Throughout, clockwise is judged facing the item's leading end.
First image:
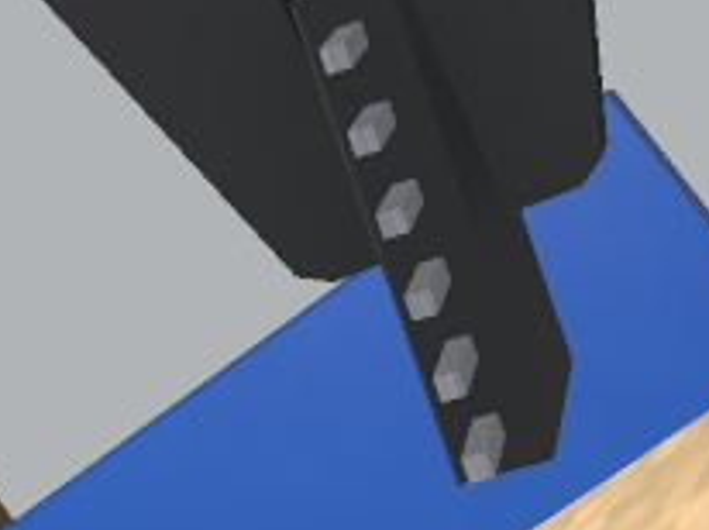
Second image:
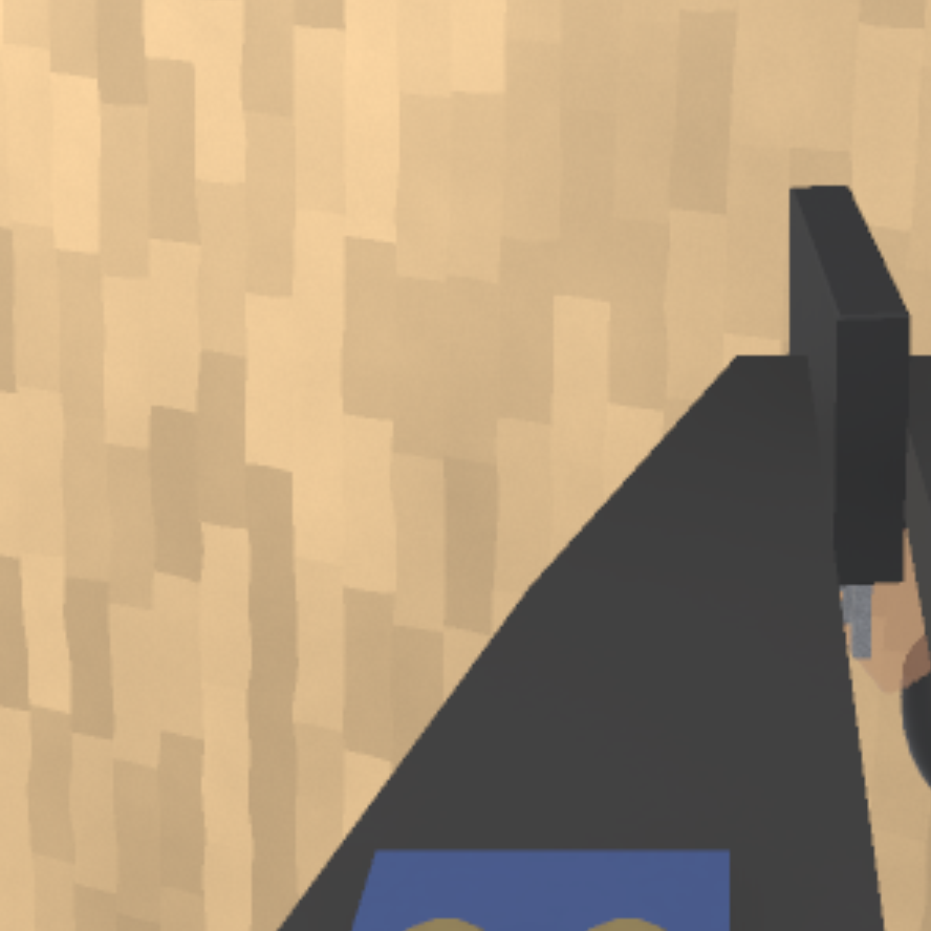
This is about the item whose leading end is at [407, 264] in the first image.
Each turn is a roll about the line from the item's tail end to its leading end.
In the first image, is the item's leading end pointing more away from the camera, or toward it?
toward
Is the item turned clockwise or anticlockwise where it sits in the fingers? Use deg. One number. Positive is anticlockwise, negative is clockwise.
-5
